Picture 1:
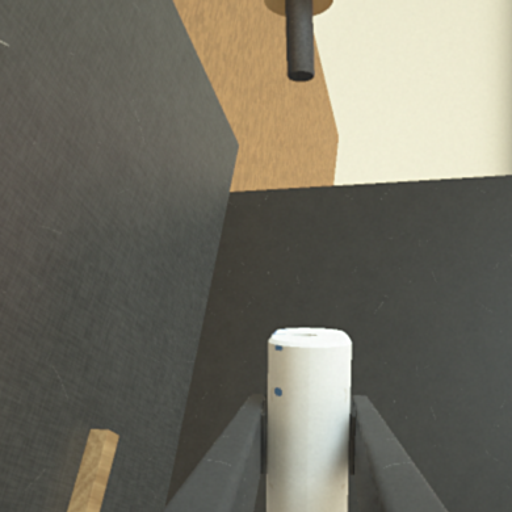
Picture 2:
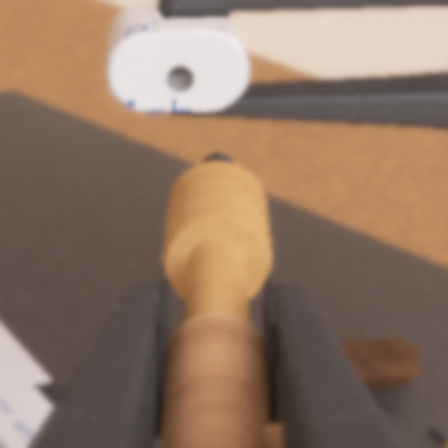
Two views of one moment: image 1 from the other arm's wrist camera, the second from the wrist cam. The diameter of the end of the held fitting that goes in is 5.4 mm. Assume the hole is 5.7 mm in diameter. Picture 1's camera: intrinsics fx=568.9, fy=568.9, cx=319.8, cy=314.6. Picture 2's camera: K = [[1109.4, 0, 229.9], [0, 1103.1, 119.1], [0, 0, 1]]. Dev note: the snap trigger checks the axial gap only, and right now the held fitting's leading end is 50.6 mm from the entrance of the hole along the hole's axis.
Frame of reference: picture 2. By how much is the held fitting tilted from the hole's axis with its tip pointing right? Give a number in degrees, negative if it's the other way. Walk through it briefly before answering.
Tip at [217, 168]
50 mm back along its center line: [216, 334]
If it were straight, that would be at [251, 315]
The difference has a component of 34.9 px left
At about 9.17 px/mm, that's 34.9 / 9.17 = 3.8 mm
Its rear end leans asin(3.8 / 50) = 4° that way, so its tip points right
Final answer: 4
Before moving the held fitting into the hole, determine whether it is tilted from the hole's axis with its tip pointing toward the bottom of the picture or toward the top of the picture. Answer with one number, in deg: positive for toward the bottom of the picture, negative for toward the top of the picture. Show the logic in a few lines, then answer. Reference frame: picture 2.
Tip at [217, 168]
50 mm back along its center line: [216, 334]
If it were straight, that would be at [251, 315]
The difference has a component of 19.3 px toward the bottom of the picture
At about 8.31 px/mm, that's 19.3 / 8.31 = 2.3 mm
Its rear end leans asin(2.3 / 50) = 3° that way, so its tip points toward the top of the picture
Final answer: -3
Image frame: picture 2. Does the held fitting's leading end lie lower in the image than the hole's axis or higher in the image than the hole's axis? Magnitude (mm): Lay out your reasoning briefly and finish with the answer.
Tip at [217, 168], hole at [180, 79]
Gap along the axis ≈ 50.6 mm
Pushed straight in, it lands at [198, 86]
Its miss has a component of 7.2 px toward the bottom of the picture
Scale that way ≈ 4.95 px/mm
Offset = 7.2 / 4.95 = 1.5 mm
Final answer: 1.5 mm lower
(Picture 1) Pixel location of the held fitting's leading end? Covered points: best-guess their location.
[300, 76]
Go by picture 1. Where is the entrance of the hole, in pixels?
[304, 334]
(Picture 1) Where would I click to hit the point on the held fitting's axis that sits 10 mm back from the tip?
[299, 24]
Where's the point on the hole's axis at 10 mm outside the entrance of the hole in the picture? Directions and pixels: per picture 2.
[182, 92]
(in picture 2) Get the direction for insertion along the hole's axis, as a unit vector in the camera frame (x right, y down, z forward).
[-0.08, -0.28, 0.96]
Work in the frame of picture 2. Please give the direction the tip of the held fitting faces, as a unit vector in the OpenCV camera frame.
[-0.01, -0.32, 0.95]
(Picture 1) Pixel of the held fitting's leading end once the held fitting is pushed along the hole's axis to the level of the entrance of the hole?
[296, 336]
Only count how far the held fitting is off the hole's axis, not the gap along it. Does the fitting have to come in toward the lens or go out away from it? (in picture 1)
out
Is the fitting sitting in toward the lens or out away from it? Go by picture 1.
in
